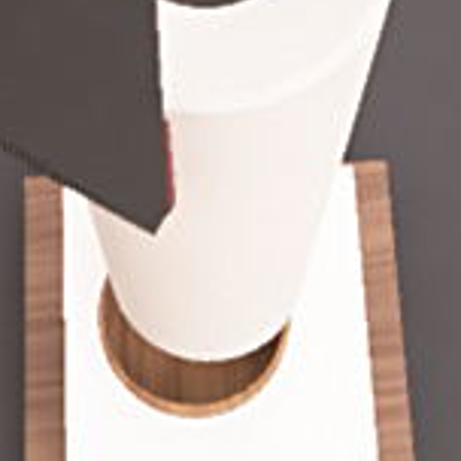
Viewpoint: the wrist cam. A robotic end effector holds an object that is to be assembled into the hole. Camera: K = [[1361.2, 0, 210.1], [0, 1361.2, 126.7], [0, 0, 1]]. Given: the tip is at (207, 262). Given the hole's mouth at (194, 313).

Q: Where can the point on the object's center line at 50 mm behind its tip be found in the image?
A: (207, 187)

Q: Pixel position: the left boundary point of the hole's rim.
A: (103, 313)

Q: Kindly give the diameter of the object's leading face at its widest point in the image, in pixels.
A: 195 px

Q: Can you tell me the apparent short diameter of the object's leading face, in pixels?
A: 189 px

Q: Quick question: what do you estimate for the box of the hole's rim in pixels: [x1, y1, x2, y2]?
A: [104, 225, 285, 405]

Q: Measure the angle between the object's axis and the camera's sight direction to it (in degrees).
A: 13 deg

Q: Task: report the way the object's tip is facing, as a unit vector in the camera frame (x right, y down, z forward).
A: [0.00, 0.32, 0.95]

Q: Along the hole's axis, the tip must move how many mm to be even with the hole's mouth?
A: Can't tell exactly from nearly end-on: about 18 to 47 mm. A side view would help.

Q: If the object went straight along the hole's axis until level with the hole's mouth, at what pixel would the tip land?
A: (208, 293)

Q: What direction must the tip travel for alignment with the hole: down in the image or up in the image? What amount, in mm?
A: Down, 4 mm

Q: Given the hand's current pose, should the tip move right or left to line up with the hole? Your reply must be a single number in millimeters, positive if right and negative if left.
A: -3
